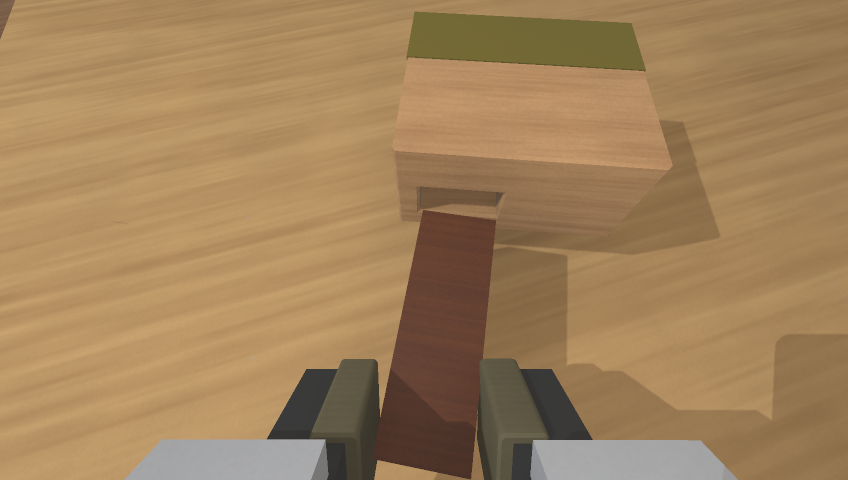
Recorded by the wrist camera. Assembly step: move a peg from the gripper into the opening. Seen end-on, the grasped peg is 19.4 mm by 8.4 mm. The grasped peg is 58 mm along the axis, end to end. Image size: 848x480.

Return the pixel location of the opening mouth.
(459, 203)
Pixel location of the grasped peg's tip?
(458, 222)
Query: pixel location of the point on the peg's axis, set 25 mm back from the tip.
(444, 311)
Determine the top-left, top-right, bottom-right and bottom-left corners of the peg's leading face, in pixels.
(422, 209), (496, 220), (491, 235), (423, 225)
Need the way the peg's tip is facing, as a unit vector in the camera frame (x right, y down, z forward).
[0.17, -0.88, 0.44]
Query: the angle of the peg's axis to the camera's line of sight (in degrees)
60.0
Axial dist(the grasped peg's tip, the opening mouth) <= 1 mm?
no
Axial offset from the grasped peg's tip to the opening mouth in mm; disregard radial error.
5 mm
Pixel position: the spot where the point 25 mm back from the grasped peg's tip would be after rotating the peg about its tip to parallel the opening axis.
(453, 311)
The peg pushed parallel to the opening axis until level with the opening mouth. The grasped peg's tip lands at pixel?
(458, 206)
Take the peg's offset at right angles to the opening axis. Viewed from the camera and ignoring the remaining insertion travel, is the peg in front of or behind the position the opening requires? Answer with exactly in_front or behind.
behind
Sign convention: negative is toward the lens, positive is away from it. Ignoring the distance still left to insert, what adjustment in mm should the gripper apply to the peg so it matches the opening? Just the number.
-2
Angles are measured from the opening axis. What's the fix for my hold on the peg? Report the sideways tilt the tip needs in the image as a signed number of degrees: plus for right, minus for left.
-4.8°
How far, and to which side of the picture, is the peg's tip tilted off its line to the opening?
4.8° to the right
